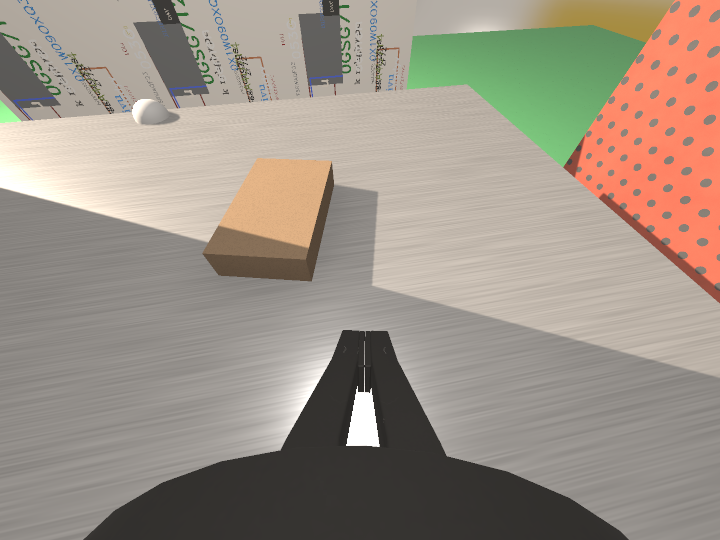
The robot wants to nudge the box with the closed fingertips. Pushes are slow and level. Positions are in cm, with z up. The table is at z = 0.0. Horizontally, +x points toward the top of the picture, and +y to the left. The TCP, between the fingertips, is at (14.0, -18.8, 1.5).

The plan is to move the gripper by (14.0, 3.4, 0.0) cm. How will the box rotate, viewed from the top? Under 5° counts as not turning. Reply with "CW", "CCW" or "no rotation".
CCW

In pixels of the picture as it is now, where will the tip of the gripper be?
(320, 172)

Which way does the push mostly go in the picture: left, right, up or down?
up

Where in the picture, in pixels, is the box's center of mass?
(281, 212)

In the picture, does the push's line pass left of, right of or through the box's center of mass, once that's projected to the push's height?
Right of it
